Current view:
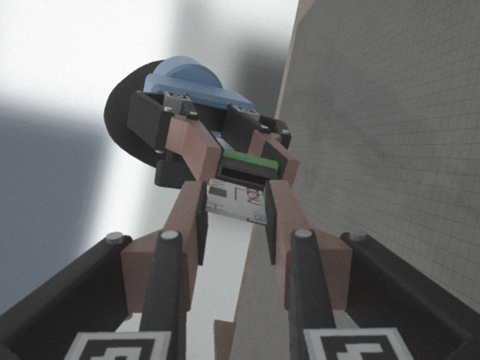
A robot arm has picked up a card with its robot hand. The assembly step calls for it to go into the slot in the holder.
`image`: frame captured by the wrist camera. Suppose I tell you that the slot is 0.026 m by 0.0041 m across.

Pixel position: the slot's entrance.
[247, 177]
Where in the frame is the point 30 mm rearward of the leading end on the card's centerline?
[236, 214]
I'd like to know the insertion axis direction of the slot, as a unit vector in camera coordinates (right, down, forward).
[-0.01, -0.34, 0.94]
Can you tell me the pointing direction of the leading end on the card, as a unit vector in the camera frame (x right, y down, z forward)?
[-0.01, -0.34, 0.94]
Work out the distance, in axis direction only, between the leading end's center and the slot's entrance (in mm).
11.7 mm
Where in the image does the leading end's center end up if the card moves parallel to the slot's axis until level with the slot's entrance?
[236, 177]
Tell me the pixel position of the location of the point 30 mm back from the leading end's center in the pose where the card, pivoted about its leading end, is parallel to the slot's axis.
[236, 214]
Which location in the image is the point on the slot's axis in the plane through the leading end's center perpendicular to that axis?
[248, 185]
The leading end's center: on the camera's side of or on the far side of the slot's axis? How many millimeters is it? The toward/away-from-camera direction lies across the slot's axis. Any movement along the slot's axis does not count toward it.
0.0 mm
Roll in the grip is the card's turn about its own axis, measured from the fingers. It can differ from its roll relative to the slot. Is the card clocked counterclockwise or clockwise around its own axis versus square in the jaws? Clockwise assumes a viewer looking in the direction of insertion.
Clockwise
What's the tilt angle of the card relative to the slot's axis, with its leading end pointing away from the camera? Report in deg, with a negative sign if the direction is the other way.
0
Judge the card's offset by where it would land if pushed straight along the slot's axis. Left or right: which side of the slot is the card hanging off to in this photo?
left
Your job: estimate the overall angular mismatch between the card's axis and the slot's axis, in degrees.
0°
